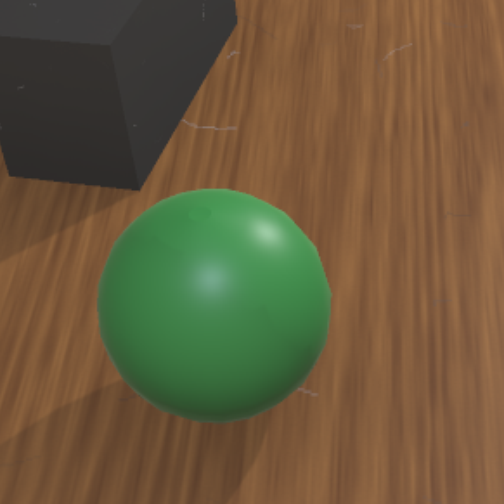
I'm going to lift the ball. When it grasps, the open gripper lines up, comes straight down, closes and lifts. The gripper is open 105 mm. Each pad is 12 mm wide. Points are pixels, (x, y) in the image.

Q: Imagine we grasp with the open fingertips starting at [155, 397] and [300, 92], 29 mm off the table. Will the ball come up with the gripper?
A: Yes
